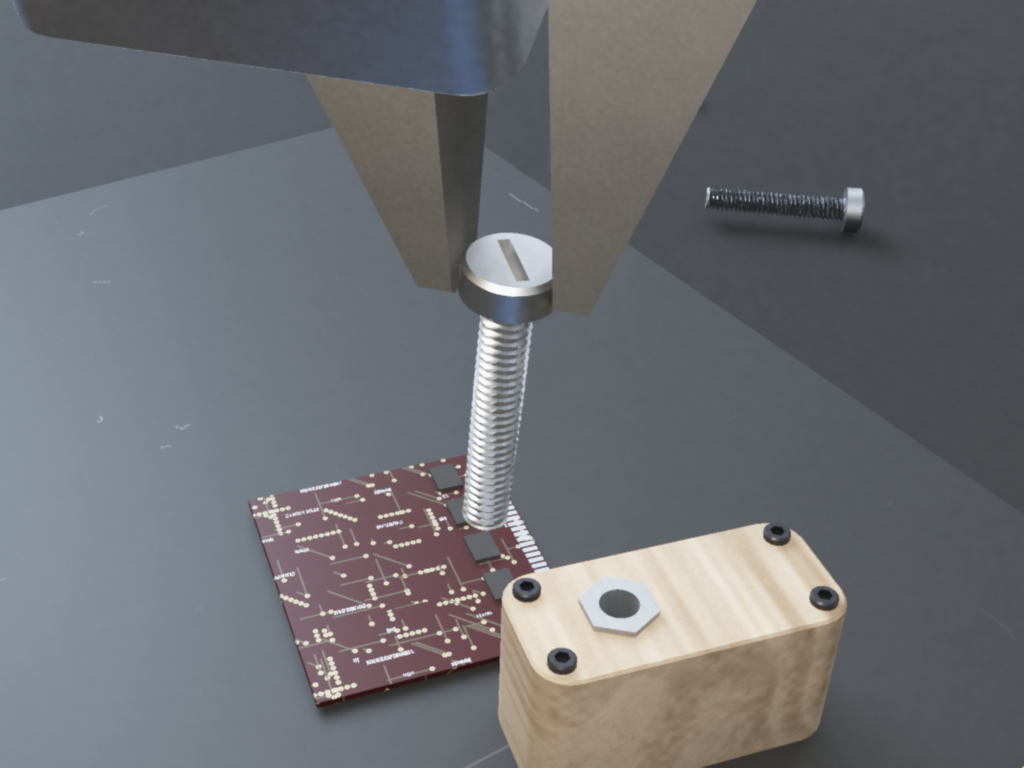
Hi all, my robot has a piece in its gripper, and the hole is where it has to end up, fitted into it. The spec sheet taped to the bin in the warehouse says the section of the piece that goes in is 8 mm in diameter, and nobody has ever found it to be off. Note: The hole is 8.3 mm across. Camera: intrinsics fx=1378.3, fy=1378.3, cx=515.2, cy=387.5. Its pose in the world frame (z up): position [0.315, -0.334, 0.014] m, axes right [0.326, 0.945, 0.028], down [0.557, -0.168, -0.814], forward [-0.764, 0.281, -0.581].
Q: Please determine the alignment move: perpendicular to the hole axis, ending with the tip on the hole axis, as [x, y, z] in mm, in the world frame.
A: [-10.8, 32.2, 0.0]
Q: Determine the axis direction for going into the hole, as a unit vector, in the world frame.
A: [0.00, 0.00, -1.00]
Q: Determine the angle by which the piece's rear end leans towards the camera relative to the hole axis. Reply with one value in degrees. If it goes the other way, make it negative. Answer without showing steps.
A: 5
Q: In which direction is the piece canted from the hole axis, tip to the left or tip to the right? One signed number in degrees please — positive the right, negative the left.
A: -4
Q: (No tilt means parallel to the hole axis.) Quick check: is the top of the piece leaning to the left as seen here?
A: No.
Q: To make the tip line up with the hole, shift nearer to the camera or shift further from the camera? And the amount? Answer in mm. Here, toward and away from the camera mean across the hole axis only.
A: Further, 22 mm
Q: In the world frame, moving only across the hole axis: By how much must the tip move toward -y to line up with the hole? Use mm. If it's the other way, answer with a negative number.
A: -32
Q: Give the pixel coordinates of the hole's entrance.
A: [619, 603]
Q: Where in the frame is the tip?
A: [485, 515]
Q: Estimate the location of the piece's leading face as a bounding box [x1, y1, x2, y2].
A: [462, 499, 507, 531]
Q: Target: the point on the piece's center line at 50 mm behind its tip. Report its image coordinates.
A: [511, 275]
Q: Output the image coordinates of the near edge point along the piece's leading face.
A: [482, 531]
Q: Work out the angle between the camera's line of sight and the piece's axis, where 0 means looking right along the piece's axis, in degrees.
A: 44 degrees
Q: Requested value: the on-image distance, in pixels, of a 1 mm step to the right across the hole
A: 5.1
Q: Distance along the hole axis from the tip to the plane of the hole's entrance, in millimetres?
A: 40 mm
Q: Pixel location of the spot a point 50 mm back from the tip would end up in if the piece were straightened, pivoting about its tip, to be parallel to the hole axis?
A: [490, 257]
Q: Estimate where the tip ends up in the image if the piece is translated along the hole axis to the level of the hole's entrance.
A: [481, 680]
